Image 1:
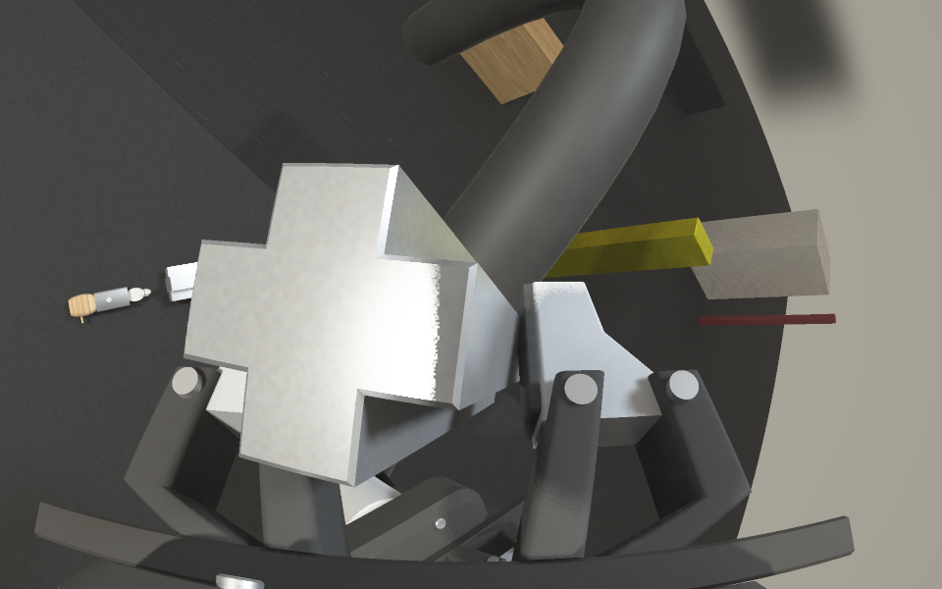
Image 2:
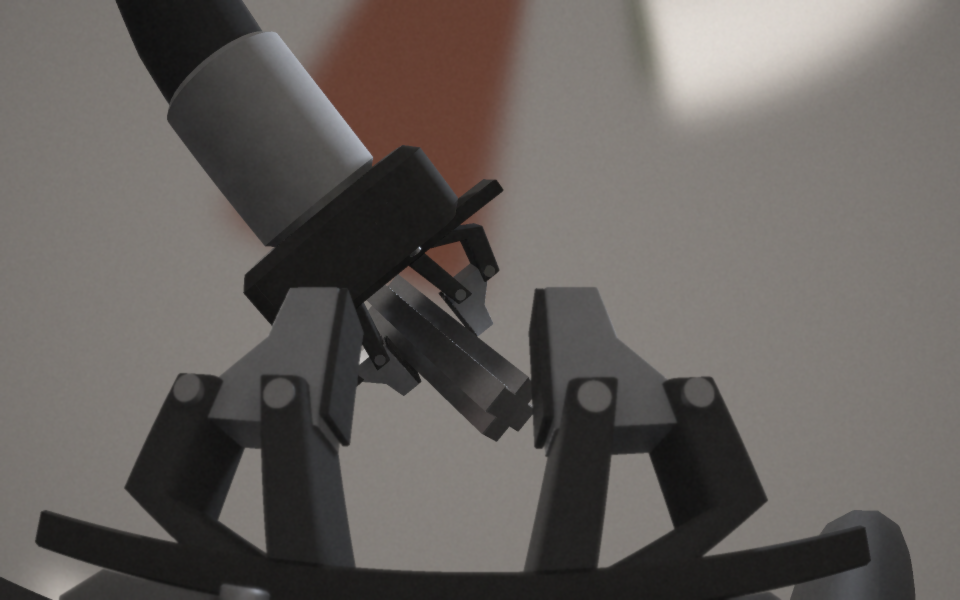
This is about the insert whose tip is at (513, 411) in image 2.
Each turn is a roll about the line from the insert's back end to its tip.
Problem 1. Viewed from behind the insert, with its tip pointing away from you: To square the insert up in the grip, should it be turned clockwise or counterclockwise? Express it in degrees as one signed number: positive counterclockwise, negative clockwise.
7.3
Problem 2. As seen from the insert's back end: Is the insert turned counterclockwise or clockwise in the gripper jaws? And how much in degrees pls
clockwise, 7.3°
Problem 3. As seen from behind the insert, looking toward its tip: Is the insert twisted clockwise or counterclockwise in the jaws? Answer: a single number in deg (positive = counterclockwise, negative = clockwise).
-7.3
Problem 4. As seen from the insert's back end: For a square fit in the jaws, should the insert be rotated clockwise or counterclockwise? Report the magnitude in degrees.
counterclockwise, 7.3°
